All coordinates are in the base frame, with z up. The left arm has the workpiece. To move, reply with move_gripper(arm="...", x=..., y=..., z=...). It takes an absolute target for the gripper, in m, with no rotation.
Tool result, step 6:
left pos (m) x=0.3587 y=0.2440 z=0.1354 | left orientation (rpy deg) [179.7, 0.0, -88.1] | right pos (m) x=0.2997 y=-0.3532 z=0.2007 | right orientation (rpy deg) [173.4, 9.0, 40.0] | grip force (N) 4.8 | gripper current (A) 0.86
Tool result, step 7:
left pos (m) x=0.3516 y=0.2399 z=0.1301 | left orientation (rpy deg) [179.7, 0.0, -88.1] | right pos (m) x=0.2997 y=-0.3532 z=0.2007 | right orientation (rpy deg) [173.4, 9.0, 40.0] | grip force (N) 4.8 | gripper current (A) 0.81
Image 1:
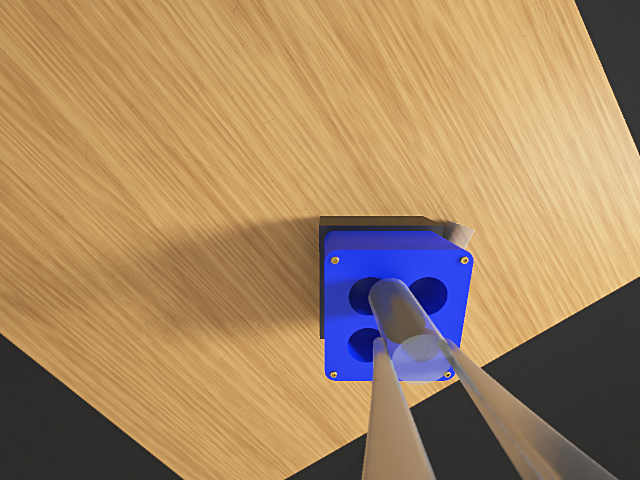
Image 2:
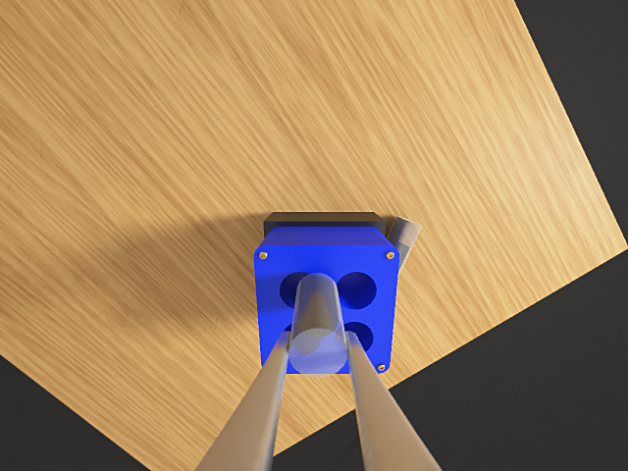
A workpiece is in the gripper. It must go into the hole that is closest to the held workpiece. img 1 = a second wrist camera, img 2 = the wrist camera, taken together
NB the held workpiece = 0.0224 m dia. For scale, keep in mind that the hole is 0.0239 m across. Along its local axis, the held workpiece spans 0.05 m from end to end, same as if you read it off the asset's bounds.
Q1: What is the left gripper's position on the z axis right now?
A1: 0.1301 m

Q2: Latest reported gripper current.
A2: 0.81 A

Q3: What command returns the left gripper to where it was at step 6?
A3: move_gripper(arm="left", x=0.3587, y=0.2440, z=0.1354)

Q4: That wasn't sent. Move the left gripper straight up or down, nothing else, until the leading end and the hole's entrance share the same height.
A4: move_gripper(arm="left", x=0.3516, y=0.2399, z=0.1270)
